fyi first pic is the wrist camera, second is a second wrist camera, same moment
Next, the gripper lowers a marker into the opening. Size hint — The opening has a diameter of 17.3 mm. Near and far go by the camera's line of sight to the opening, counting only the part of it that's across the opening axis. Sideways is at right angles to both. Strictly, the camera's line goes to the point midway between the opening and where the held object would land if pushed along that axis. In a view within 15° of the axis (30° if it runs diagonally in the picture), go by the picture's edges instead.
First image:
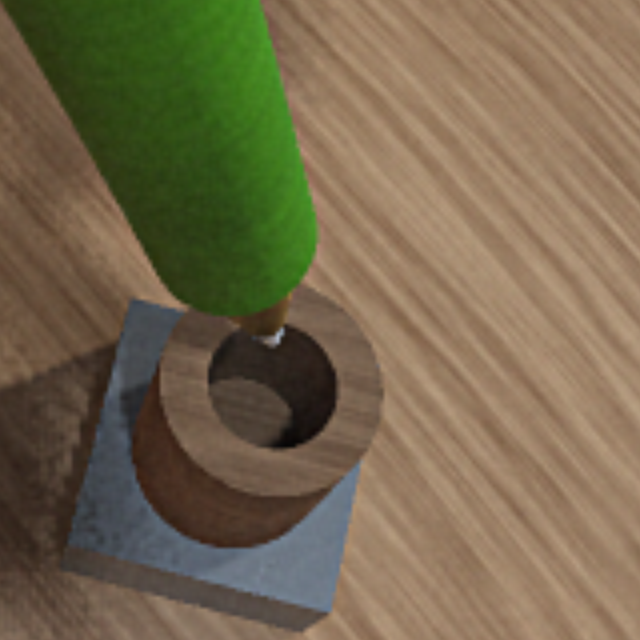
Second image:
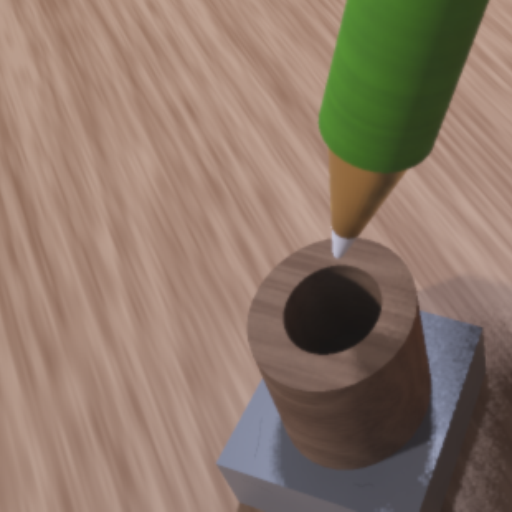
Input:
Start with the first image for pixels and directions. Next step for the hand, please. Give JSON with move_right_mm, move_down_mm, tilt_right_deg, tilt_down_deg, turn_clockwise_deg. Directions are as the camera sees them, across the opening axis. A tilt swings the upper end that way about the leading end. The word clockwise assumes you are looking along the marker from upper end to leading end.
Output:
{"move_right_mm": 3.5, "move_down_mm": 0.0, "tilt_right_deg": 19, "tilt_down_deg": -1, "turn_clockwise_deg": 0}
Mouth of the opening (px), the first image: [273, 384]
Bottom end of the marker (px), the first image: [272, 339]
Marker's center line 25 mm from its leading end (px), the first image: [242, 260]
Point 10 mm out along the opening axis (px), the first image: [290, 358]
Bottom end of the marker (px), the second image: [338, 254]
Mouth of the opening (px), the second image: [333, 307]
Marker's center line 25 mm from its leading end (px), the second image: [368, 156]
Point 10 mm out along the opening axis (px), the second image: [323, 275]
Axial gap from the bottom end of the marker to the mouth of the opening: 16.3 mm
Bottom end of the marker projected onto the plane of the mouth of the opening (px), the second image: [352, 308]
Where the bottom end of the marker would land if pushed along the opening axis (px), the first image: [246, 384]

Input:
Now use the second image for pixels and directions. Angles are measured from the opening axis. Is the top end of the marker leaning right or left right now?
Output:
Right

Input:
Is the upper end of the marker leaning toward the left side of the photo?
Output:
No
